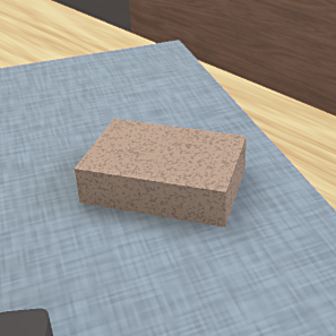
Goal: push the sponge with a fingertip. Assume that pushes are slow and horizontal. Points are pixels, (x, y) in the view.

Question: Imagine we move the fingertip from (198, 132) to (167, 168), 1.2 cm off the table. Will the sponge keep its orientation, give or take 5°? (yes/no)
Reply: yes
